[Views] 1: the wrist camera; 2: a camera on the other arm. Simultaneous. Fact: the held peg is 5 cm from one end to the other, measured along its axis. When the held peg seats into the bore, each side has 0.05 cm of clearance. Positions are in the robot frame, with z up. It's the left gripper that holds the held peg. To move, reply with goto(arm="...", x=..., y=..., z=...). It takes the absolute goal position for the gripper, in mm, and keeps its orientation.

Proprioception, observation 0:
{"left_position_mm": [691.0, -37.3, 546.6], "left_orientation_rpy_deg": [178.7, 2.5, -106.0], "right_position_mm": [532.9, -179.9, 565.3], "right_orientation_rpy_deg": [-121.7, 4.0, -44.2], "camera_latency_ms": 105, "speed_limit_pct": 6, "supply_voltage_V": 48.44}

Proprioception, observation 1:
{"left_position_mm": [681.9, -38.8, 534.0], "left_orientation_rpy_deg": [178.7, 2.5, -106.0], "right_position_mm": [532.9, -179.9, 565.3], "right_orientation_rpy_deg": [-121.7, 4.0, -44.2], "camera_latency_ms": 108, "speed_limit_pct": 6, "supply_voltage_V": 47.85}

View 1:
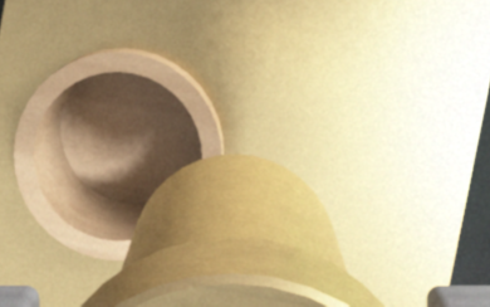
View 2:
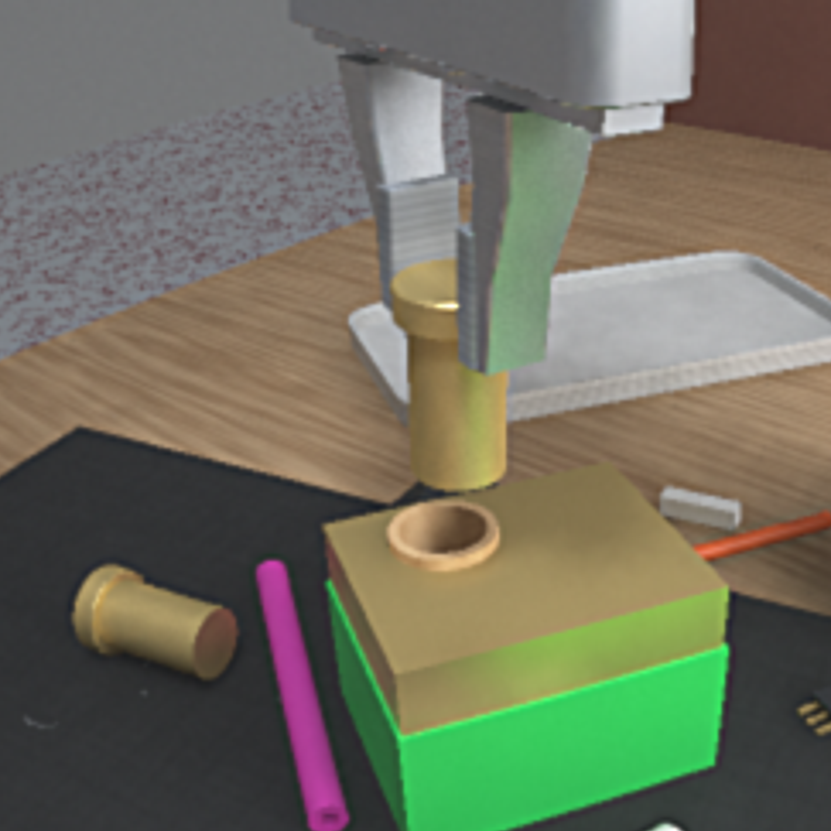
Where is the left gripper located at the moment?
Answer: [681.9, -38.8, 534.0]

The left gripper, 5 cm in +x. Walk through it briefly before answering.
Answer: Now at [681.9, -38.8, 534.0]
Move by [50.0, 0.0, 0.0]
x: 681.9 + 50.0 = 731.9
y: -38.8 + 0.0 = -38.8
z: 534.0 + 0.0 = 534.0
Final answer: goto(arm="left", x=731.9, y=-38.8, z=534.0)

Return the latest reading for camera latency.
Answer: 108 ms

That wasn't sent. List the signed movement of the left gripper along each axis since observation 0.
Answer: [-9.1, -1.5, -12.6]
